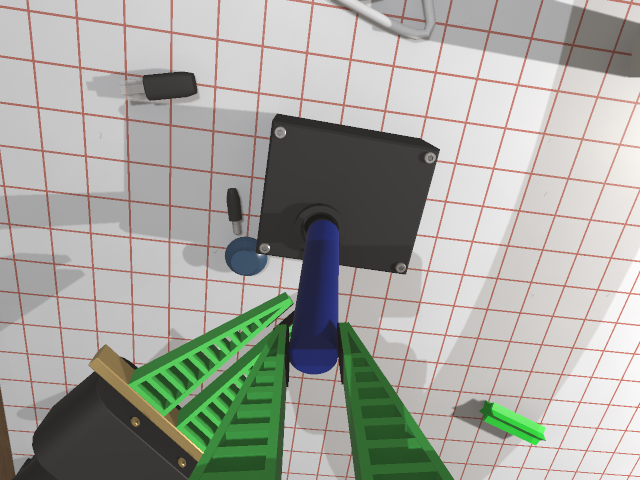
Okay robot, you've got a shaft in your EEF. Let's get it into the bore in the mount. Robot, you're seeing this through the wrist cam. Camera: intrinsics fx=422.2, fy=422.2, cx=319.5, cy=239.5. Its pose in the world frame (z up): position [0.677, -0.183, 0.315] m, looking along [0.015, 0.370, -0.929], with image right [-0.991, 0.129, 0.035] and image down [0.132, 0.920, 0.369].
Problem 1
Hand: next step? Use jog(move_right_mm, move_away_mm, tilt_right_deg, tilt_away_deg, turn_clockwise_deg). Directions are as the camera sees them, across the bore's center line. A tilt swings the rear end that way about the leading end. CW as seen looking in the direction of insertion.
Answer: jog(-1.8, -0.4, 5, -5, 0)
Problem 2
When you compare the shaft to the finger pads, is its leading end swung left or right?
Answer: right
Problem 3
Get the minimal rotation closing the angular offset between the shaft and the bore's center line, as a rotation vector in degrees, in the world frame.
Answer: [5, -5, 0]
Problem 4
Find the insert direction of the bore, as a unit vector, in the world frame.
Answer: [0.00, 0.00, -1.00]
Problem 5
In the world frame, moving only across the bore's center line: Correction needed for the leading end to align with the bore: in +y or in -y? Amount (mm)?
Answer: 0 mm
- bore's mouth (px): [319, 230]
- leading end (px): [323, 234]
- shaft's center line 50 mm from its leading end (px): [319, 280]
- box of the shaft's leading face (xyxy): [307, 220, 339, 248]
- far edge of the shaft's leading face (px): [324, 248]
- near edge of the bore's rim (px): [318, 215]
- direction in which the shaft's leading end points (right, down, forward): [0.04, -0.46, 0.89]
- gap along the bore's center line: 7 mm
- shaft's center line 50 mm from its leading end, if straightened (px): [327, 271]
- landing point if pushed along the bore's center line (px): [322, 230]
